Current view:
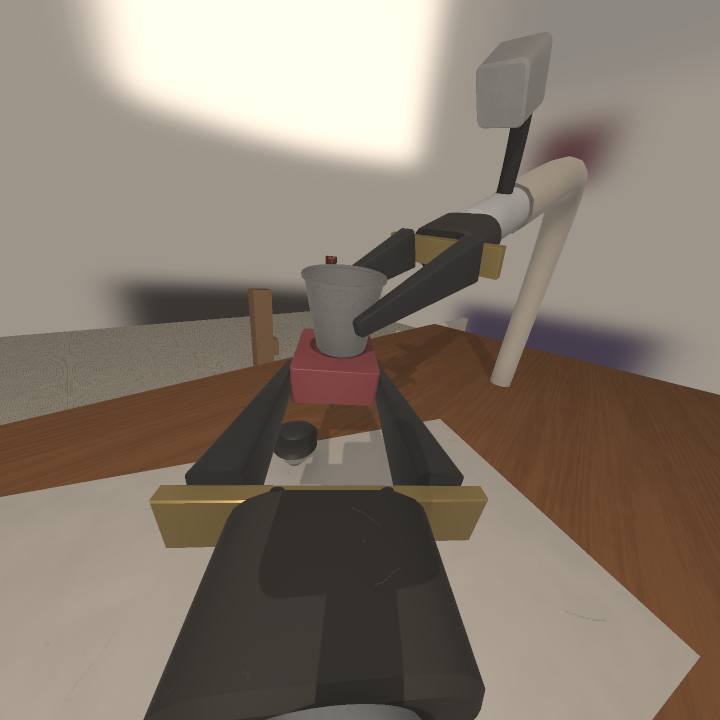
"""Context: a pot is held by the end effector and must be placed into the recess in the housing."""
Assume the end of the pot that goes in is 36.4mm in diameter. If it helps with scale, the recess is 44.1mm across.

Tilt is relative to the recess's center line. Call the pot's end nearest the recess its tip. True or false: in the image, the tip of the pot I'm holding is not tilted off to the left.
True

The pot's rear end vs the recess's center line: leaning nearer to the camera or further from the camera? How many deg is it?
Nearer, 4°

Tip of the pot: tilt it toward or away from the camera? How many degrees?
Toward, 4°

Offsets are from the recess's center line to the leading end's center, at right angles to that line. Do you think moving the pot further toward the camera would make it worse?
Yes

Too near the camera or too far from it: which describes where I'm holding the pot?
Too near the camera.

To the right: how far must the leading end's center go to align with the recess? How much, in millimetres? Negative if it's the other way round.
-1.7

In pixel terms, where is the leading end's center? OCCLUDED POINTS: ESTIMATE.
(341, 344)

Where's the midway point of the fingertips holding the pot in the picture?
(332, 315)

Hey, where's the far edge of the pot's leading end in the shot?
(342, 333)

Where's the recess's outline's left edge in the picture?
(310, 342)

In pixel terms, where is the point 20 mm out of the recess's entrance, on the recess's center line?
(341, 320)

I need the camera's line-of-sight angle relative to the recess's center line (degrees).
64°

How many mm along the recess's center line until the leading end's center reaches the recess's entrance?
2.1 mm

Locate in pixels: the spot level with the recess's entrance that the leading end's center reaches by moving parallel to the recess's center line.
(340, 346)

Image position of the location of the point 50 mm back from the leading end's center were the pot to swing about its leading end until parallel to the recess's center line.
(347, 275)
